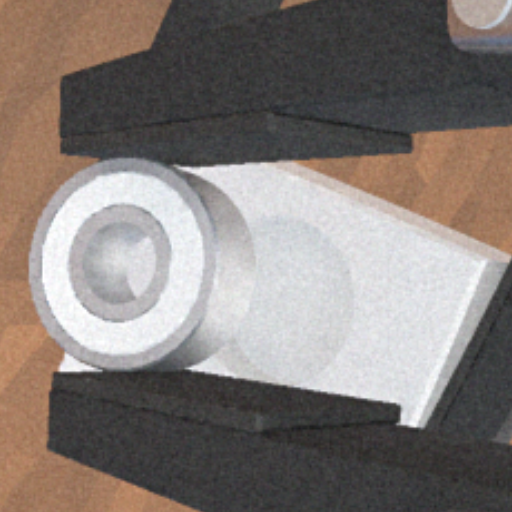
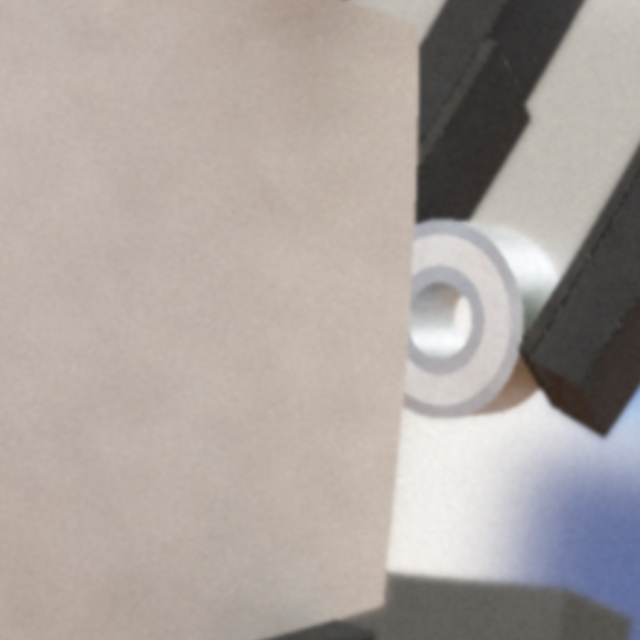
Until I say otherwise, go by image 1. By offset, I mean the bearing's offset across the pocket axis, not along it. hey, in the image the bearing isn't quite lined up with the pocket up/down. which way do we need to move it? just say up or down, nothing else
down
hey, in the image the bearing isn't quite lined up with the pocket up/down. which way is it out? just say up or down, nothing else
up
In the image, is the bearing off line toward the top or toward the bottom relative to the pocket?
Toward the top
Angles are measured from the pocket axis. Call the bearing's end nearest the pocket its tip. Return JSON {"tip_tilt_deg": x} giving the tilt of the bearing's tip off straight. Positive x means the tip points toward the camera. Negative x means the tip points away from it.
{"tip_tilt_deg": -1.7}
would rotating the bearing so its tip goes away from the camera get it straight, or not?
no
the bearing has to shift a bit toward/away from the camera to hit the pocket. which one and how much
toward, 2 mm
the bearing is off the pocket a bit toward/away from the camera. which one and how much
away, 2 mm
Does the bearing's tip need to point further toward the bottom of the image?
No
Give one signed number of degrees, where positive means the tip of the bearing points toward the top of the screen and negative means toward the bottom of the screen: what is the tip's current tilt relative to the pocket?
-3.0
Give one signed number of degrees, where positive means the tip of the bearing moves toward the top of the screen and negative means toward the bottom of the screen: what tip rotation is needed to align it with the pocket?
3.0
